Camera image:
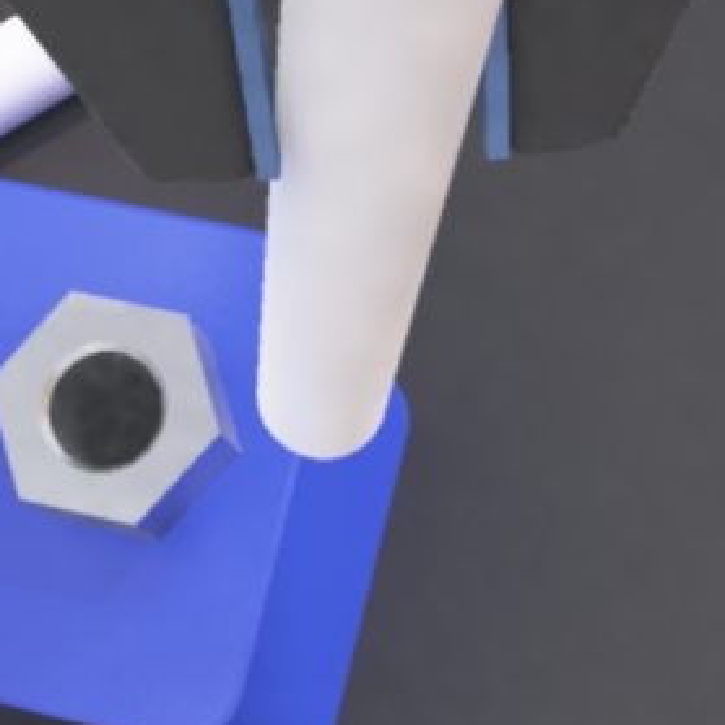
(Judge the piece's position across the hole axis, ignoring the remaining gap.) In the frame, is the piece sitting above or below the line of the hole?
Below
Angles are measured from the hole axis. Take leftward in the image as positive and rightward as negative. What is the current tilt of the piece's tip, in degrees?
16°
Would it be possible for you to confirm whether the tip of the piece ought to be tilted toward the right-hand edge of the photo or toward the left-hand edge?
It ought to be tilted toward the right-hand edge.
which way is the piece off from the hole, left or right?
right
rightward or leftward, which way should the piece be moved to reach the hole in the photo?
leftward
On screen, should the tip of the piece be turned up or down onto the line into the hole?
up
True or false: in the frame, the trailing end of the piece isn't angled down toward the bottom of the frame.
True
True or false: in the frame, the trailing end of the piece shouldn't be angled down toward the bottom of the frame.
False
